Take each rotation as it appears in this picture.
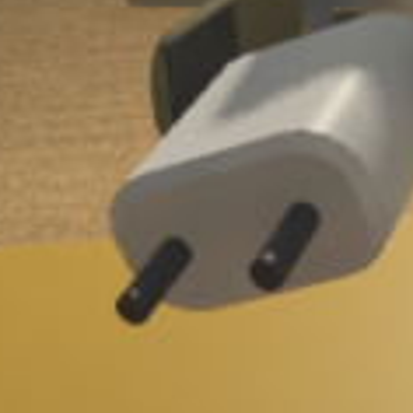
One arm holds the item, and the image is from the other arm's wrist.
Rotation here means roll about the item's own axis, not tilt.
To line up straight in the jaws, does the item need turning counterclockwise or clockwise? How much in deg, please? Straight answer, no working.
18 degrees clockwise

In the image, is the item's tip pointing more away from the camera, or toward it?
Toward
